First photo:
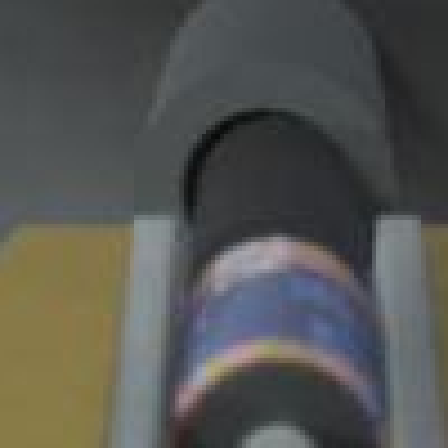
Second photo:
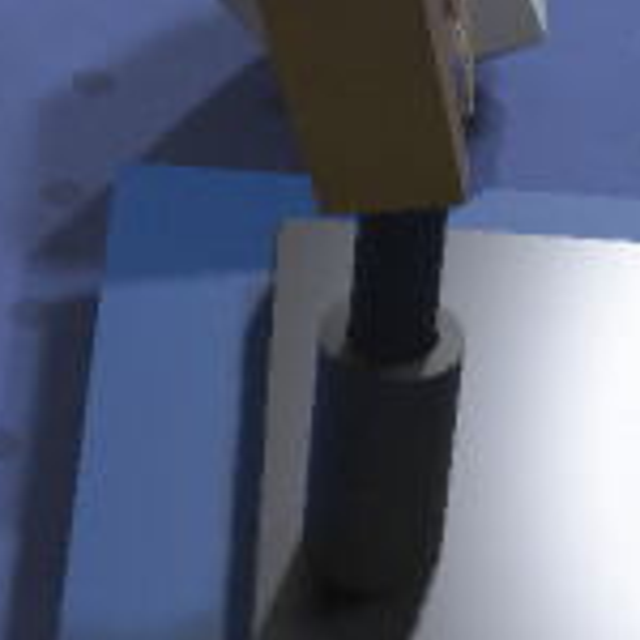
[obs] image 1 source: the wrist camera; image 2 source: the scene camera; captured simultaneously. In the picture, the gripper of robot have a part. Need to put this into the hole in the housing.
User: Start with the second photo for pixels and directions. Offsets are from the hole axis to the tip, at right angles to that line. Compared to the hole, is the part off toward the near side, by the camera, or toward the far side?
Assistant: Toward the near side, 0.9 mm.
